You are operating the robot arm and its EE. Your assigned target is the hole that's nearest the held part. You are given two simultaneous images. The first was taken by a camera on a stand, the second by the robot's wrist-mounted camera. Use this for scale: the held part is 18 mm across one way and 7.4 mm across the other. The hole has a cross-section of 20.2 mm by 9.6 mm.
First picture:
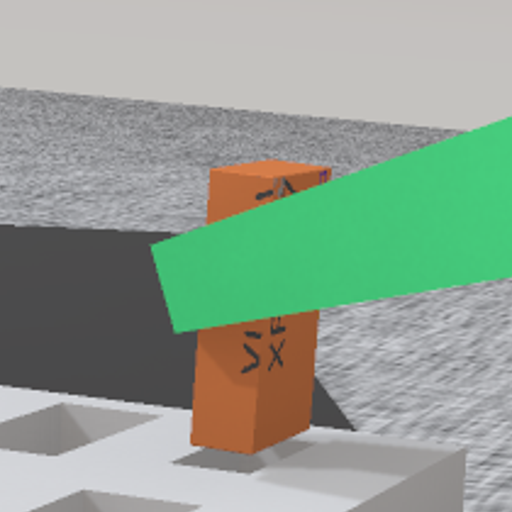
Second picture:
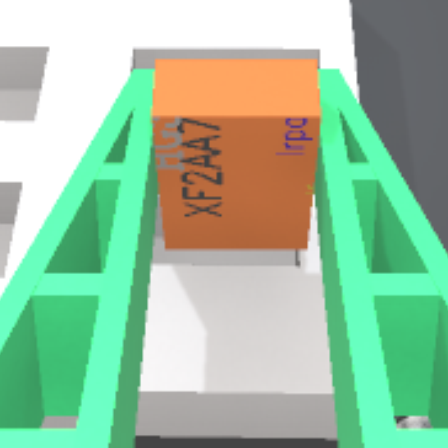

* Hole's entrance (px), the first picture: (245, 452)
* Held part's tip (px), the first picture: (251, 437)
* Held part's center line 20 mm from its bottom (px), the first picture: (265, 262)
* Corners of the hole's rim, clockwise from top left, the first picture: (168, 463), (240, 433), (317, 443), (250, 474)
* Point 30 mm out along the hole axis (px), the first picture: (256, 186)
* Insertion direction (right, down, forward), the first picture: [-0.08, 0.97, 0.25]
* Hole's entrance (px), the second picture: (220, 230)
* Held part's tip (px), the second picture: (236, 223)
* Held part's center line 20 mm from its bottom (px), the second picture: (236, 139)
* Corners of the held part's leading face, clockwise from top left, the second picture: (168, 197), (304, 197), (307, 250), (165, 250)
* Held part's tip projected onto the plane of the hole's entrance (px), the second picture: (236, 229)
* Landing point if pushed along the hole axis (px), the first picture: (250, 449)
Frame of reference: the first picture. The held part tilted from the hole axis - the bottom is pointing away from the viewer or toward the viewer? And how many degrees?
0 deg
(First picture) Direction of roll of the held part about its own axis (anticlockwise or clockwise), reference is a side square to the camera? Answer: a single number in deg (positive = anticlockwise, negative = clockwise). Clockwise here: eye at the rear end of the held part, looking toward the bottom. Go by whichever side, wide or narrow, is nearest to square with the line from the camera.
-21
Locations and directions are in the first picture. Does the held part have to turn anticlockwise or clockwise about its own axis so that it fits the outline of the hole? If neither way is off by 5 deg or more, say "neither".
neither
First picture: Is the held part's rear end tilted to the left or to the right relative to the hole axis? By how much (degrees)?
2 deg right
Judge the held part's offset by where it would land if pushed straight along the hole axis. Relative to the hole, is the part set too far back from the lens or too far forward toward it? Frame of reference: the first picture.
Too far back from the lens, 1.9 mm.
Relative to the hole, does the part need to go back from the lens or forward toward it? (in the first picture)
Forward toward the lens, 1.9 mm.
